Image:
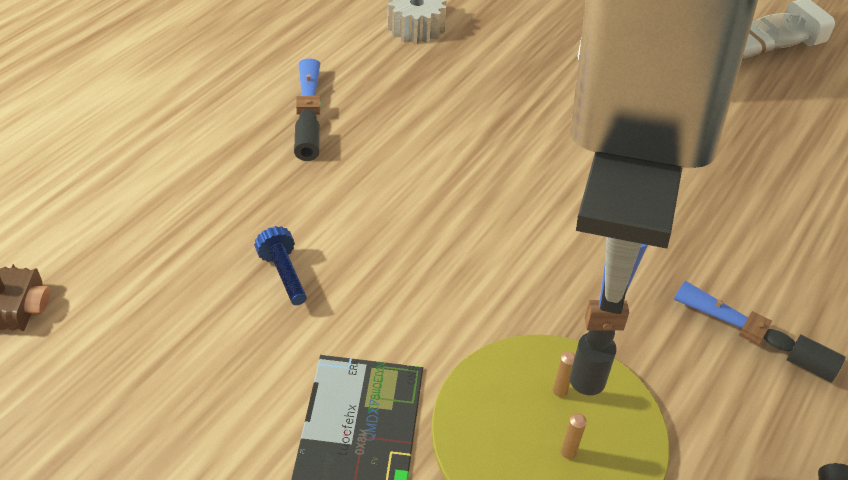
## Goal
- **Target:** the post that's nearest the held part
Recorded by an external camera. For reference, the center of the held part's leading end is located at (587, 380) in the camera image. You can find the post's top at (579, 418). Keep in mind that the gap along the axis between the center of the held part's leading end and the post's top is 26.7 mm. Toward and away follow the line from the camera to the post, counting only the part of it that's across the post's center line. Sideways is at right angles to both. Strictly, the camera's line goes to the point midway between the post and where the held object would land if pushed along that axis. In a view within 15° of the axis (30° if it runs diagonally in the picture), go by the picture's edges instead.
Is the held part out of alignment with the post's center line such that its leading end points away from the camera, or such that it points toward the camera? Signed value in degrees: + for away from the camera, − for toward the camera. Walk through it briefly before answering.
Leading end at (587, 380)
30 mm back along its center line: (601, 333)
If it were straight, that would be at (602, 333)
The difference has a component of 0.5 px toward the camera
At about 2.16 px/mm, that's 0.5 / 2.16 = 0.2 mm
Its top leans asin(0.2 / 30) = 0° that way
Answer: 0
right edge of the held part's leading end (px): (605, 386)
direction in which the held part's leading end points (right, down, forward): [-0.03, 0.67, 0.75]
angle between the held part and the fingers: 4 degrees
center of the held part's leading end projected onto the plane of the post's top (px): (576, 417)
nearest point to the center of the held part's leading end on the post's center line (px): (590, 381)
